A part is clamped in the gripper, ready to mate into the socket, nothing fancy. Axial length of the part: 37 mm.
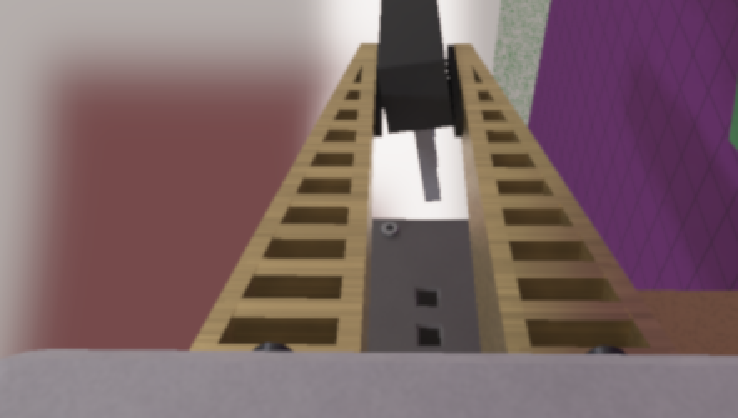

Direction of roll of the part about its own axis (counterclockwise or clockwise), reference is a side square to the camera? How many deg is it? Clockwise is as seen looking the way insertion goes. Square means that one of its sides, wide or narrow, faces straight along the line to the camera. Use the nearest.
Clockwise, 3 degrees

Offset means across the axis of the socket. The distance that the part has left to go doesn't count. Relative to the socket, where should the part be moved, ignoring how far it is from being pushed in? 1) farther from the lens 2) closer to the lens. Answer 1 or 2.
2

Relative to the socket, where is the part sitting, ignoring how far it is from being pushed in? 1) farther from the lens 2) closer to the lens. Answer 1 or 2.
1

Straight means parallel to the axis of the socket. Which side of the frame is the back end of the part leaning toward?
Left

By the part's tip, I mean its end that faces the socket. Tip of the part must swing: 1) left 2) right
1
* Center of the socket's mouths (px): (429, 334)
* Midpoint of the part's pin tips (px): (430, 163)
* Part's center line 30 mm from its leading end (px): (413, 49)
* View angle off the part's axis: 54 degrees
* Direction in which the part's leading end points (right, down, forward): [0.15, 0.89, 0.42]
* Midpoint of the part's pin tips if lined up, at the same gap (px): (434, 192)
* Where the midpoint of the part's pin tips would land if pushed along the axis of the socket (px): (426, 301)
